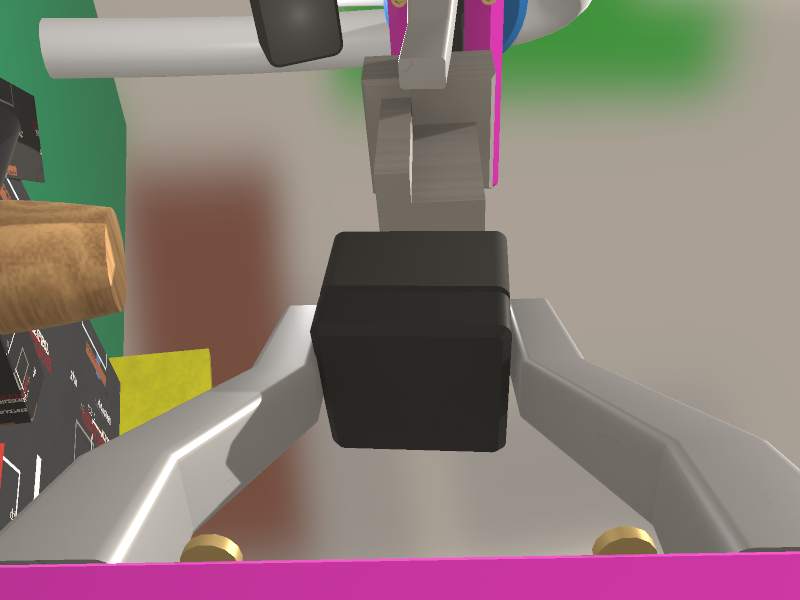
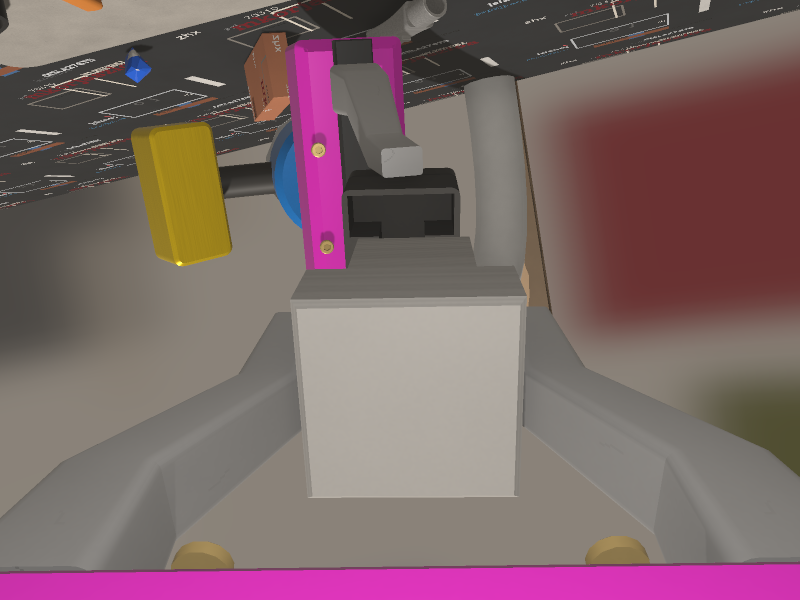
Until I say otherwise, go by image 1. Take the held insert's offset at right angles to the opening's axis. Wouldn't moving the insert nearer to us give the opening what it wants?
Yes

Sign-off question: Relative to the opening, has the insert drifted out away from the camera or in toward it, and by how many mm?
Out away from the camera, 3 mm

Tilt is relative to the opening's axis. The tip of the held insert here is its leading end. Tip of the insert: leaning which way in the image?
Right

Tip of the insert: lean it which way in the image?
Left

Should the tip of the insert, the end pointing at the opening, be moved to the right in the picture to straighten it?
No
